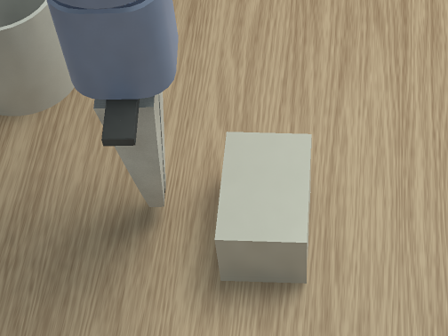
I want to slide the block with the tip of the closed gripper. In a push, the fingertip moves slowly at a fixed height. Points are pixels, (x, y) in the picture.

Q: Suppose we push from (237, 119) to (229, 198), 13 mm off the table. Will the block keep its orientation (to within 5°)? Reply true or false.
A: false
